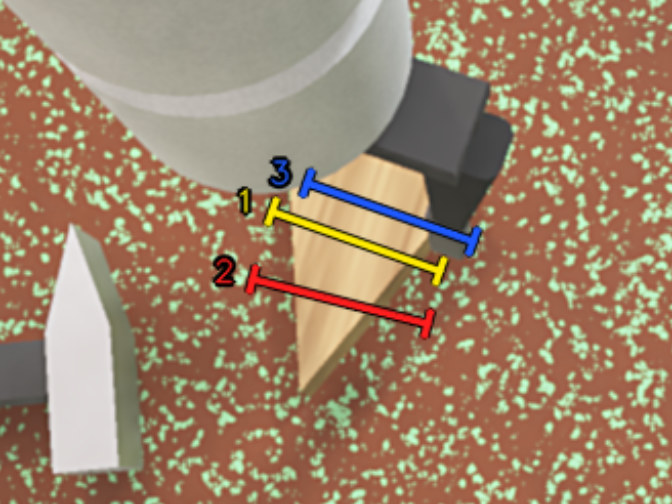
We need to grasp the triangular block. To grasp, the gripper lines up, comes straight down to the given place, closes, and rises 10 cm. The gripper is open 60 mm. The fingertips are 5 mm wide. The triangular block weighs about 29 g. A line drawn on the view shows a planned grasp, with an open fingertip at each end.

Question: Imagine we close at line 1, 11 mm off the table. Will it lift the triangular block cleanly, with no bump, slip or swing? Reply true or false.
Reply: true
